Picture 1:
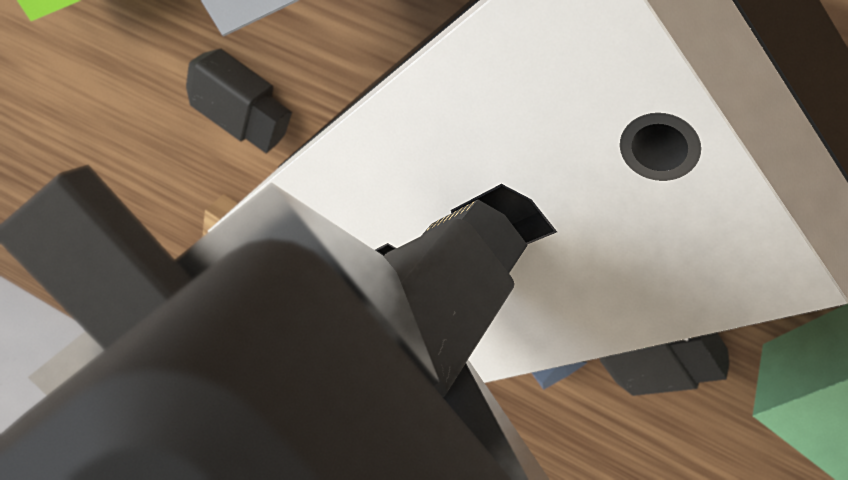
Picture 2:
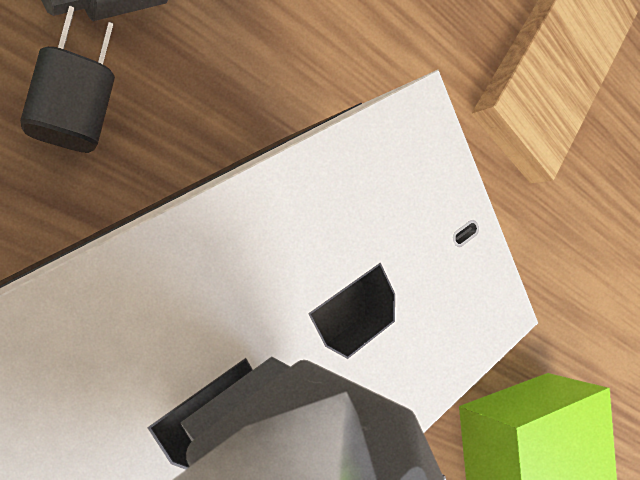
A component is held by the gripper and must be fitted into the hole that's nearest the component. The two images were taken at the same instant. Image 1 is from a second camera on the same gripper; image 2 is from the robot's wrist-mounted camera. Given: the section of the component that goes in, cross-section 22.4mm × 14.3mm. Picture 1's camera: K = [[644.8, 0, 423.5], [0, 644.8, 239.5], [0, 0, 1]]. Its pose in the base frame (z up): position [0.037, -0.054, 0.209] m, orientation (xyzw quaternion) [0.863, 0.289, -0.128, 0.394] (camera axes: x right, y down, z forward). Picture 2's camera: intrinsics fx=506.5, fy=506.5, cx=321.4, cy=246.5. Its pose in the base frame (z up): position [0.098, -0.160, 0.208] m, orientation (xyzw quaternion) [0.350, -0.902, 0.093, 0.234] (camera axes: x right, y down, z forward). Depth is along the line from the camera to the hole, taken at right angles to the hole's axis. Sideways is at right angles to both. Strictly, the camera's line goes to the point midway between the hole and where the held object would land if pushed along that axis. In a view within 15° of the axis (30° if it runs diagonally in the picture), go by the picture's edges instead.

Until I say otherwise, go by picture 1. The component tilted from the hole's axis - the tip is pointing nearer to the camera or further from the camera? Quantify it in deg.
1° further
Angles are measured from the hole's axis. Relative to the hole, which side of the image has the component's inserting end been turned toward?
Right
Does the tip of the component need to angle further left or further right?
Further left
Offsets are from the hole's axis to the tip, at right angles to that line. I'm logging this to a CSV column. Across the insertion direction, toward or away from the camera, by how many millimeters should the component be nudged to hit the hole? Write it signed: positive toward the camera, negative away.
4
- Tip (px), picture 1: [473, 235]
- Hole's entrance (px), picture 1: [496, 223]
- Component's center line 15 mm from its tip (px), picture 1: [442, 275]
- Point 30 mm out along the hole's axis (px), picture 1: [438, 313]
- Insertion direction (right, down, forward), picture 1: [0.45, -0.61, 0.66]
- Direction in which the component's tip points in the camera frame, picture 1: [0.48, -0.56, 0.67]
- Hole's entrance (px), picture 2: [216, 420]
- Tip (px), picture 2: [243, 414]
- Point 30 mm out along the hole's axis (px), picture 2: [274, 475]
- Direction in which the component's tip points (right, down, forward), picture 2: [-0.51, -0.04, 0.86]
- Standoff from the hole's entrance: 3 mm
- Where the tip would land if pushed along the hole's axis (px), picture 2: [237, 410]
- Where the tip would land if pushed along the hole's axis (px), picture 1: [479, 226]
